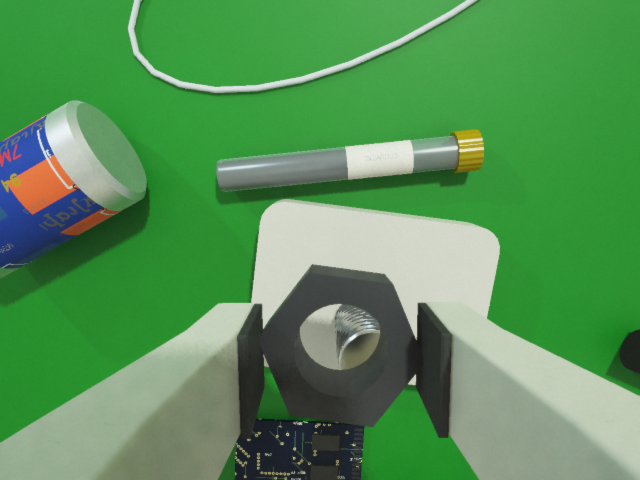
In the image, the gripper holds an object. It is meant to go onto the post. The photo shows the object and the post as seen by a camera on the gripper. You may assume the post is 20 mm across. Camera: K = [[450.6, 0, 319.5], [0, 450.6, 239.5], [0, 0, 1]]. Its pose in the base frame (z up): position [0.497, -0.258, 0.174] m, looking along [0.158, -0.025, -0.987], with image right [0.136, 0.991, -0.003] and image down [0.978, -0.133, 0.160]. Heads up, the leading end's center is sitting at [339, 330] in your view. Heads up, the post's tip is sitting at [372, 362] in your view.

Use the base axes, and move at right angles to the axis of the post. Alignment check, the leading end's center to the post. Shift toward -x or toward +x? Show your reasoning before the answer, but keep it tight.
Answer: Move to the right ≈ 6.9 mm, along [-0.06, 1.00, 0.00]
Move further from the camera ≈ 15.8 mm, along [1.00, 0.06, 0.00]
x: 6.9 × -0.06 + 15.8 × 1.0 = 15.4 mm
Answer: +x

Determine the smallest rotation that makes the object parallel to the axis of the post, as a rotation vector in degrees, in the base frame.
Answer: [-1, 6, 0]

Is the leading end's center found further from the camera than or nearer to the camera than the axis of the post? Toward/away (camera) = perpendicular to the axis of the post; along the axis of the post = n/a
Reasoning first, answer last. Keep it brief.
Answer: Leading end at [339, 330], post at [372, 362]
Gap along the axis ≈ 11.9 mm
Pushed straight on, it lands at [338, 315]
Its miss has a component of 52.9 px nearer to the camera
Scale that way ≈ 3.35 px/mm
Offset = 52.9 / 3.35 = 15.8 mm
Answer: nearer

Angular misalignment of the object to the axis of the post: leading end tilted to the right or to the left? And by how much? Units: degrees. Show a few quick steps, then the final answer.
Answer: Leading end at [339, 330]
10 mm back along its center line: [340, 341]
If it were straight, that would be at [341, 345]
The difference has a component of 0.2 px to the left
At about 4.27 px/mm, that's 0.2 / 4.27 = 0.0 mm
Its tail end leans asin(0.0 / 10) = 0° that way
Answer: 0°

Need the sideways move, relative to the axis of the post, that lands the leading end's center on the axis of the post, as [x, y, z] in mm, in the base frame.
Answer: [15.4, 7.8, 0.0]

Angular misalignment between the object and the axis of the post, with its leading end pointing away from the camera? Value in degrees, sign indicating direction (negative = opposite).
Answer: +6

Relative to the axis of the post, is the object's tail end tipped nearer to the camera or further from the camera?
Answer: nearer

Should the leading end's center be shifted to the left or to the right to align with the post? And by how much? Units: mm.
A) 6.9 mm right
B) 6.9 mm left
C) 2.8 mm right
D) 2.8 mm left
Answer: A

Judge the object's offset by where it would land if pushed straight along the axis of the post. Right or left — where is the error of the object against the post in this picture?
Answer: Left

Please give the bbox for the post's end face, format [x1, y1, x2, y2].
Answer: [340, 332, 403, 392]

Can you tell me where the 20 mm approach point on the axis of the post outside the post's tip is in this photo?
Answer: [381, 398]

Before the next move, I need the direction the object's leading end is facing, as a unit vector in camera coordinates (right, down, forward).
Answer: [0.03, -0.06, 1.00]

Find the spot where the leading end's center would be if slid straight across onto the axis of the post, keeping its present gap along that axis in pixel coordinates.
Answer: [377, 382]
